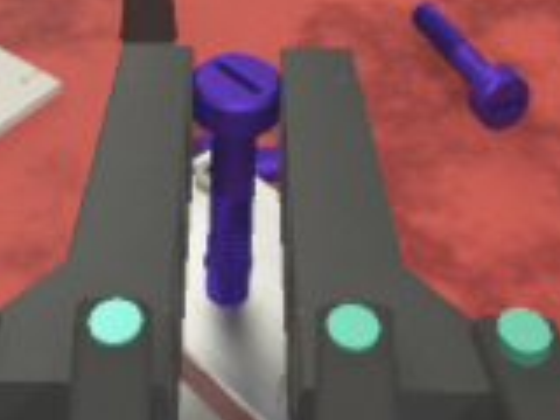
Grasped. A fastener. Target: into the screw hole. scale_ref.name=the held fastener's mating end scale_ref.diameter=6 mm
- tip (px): [227, 291]
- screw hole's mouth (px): [228, 261]
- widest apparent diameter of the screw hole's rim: 51 px
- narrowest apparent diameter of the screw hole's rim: 40 px
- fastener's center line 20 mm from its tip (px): [233, 154]
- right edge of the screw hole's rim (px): [253, 261]
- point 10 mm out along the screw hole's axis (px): [228, 196]
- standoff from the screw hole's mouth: 0 mm
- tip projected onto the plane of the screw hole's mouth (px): [227, 292]
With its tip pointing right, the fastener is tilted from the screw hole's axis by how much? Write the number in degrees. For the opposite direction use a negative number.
-2
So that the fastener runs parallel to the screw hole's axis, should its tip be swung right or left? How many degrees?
2 deg right
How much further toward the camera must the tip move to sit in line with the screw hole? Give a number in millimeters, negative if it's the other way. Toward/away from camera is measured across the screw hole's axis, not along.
-5
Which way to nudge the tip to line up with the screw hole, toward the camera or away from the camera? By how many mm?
5 mm away
